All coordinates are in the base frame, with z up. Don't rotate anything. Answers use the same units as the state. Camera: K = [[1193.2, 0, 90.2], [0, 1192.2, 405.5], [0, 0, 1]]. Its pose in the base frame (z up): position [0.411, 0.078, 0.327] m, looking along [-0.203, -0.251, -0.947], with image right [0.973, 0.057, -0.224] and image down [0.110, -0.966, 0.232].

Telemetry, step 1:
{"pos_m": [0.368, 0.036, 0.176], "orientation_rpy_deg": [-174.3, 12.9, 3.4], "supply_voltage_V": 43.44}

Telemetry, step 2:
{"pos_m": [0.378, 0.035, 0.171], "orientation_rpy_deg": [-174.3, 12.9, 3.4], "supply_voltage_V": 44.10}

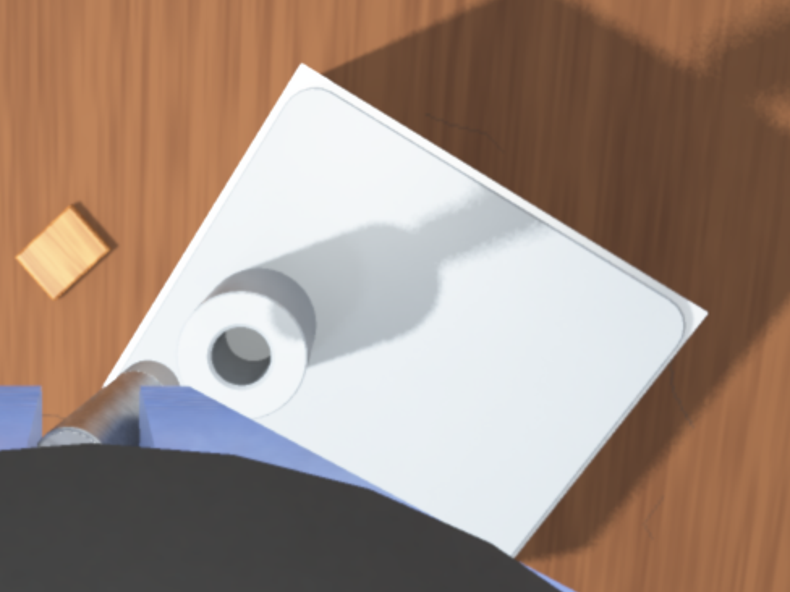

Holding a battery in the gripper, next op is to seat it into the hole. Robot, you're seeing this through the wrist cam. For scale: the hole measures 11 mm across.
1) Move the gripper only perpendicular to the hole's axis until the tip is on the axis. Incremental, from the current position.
[0.011, 0.001, 0.000]
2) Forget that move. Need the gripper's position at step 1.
[0.368, 0.036, 0.176]
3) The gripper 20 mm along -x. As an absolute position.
[0.358, 0.035, 0.171]
